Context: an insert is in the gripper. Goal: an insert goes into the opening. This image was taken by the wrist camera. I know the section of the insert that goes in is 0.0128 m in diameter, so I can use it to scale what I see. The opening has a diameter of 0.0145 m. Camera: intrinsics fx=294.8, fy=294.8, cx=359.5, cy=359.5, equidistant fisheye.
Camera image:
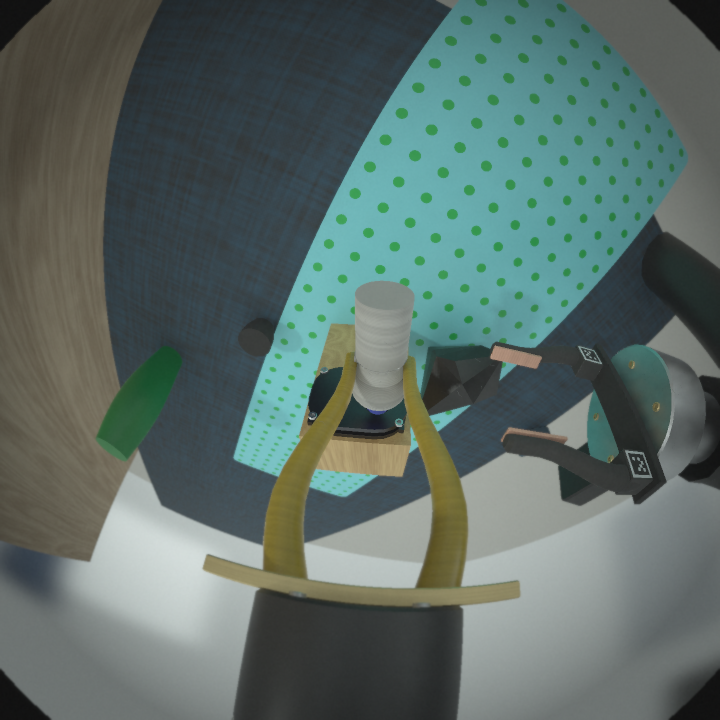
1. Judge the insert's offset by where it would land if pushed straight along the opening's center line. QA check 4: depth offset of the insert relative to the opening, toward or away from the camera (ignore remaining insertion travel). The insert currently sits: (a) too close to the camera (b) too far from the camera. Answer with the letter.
a
